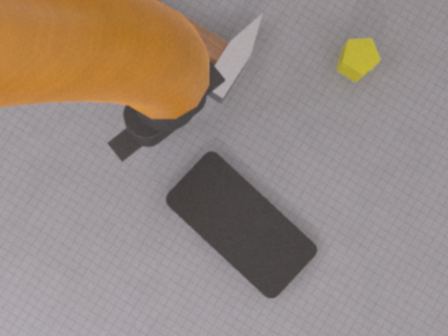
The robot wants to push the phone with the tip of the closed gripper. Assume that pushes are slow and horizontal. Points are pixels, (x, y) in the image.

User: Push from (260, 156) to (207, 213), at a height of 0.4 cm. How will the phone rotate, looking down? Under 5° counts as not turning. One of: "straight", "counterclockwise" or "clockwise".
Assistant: counterclockwise
